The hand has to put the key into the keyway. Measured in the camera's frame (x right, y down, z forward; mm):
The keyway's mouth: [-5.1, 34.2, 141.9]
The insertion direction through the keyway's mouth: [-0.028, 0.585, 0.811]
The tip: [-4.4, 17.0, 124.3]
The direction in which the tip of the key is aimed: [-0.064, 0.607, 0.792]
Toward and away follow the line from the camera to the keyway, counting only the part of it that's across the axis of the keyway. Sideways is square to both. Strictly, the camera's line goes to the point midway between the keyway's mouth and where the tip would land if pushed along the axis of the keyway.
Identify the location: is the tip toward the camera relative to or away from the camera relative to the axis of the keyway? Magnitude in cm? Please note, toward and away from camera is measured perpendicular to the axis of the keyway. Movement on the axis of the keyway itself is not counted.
Away, 0.4 cm
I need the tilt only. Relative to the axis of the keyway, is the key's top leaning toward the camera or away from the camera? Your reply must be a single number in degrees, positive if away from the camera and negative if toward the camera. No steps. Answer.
+2
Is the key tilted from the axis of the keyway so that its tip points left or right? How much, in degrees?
Left, 2°
